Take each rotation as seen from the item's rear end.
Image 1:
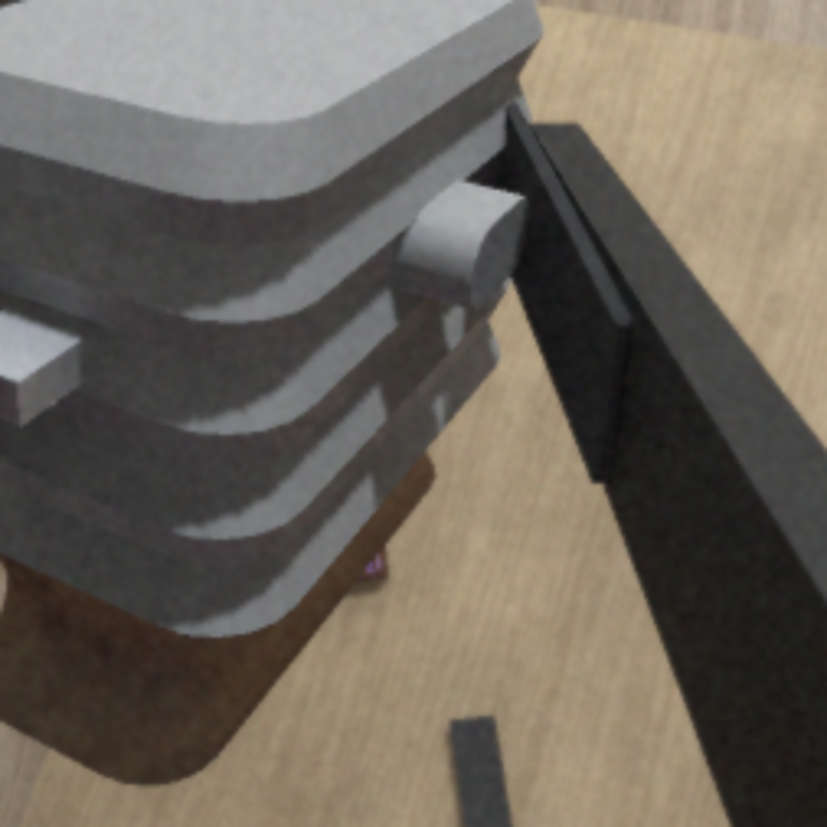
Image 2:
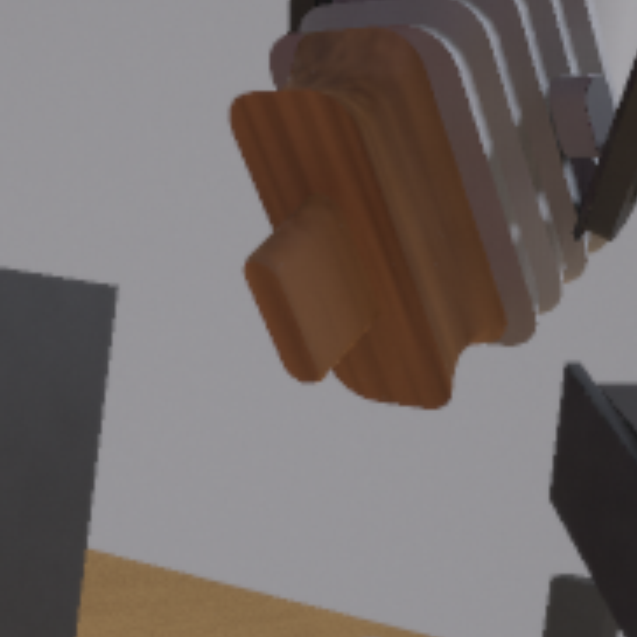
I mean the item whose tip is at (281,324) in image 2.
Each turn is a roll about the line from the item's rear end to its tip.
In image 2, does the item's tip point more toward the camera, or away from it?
toward
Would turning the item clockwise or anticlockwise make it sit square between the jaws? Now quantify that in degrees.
31° anticlockwise
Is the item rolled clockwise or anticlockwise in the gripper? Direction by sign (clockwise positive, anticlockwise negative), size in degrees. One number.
31
